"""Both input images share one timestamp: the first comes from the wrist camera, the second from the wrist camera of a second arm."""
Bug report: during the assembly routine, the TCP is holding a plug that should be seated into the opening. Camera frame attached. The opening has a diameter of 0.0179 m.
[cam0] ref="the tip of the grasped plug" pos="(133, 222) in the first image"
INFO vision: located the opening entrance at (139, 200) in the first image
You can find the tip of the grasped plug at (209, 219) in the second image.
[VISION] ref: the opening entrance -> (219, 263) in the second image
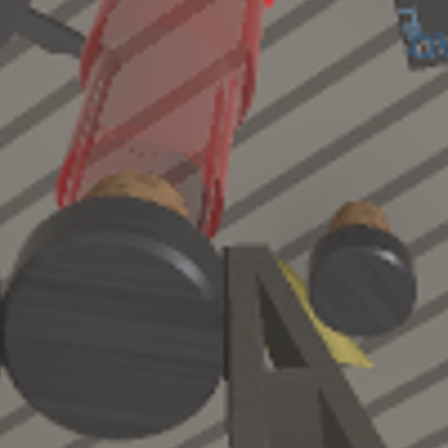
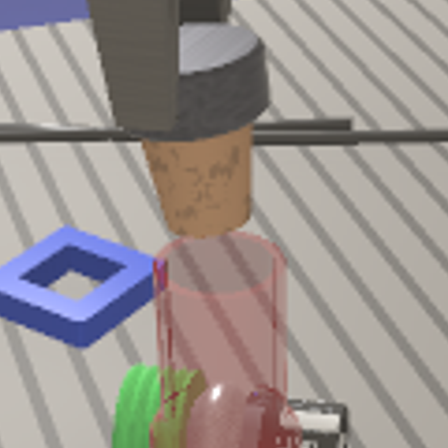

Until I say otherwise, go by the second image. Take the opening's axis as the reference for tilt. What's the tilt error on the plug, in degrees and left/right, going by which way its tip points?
6° right
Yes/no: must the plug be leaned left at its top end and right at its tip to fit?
no
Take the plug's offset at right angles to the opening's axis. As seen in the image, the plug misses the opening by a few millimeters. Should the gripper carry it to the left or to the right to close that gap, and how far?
To the right, 1.4 mm
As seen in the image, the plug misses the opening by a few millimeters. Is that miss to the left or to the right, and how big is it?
To the left, 1.4 mm
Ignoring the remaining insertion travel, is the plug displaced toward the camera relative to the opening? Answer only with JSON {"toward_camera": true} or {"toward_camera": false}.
{"toward_camera": false}
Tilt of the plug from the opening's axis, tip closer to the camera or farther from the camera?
Closer
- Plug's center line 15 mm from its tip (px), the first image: (123, 279)
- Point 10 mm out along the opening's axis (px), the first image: (129, 243)
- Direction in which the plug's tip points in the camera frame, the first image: [0.10, -0.26, 0.96]
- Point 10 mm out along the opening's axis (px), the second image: (217, 210)
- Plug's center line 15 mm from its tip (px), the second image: (196, 132)
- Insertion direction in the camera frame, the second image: [0.02, 0.86, 0.50]
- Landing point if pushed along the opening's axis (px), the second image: (210, 261)
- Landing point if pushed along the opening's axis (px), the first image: (141, 188)
